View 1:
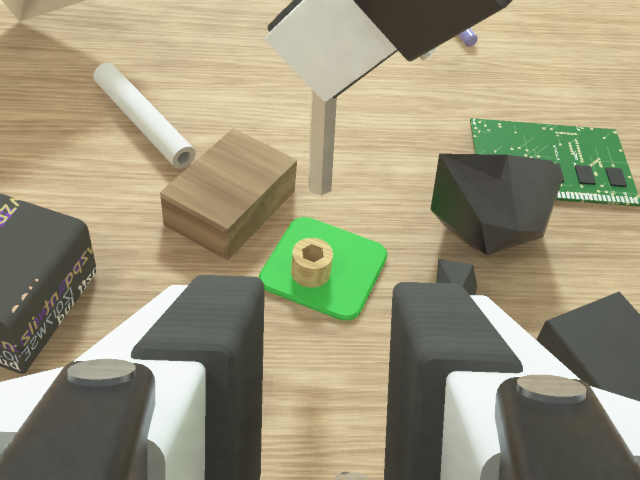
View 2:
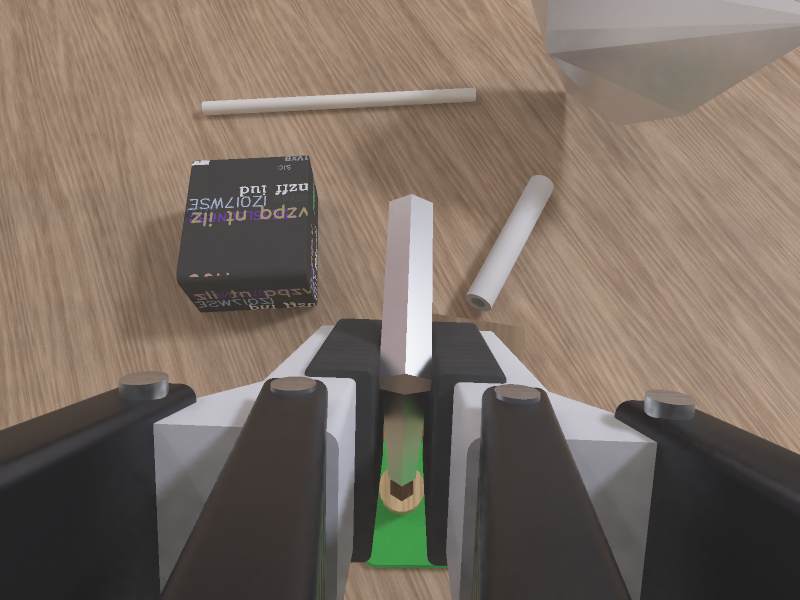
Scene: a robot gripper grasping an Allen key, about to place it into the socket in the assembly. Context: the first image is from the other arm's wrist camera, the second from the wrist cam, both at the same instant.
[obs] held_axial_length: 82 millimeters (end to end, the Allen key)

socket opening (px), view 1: (312, 253)
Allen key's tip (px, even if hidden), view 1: (319, 188)
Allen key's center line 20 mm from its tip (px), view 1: (321, 142)
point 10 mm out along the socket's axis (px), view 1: (314, 235)
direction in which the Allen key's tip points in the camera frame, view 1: [-0.03, 0.67, 0.74]
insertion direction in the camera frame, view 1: [-0.08, 0.66, 0.75]
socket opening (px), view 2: (401, 487)
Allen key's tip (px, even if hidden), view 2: (402, 470)
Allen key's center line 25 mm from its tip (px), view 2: (403, 447)
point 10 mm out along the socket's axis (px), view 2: (401, 482)
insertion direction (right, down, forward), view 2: [0.00, 0.45, 0.89]
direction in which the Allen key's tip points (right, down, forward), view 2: [0.00, 0.50, 0.87]
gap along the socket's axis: 33.9 mm
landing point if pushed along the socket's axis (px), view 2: (401, 486)
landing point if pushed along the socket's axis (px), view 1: (312, 253)

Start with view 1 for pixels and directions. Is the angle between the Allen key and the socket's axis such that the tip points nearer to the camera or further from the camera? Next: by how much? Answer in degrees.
1 deg nearer

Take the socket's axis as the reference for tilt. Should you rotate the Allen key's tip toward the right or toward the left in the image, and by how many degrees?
Toward the left, 3°
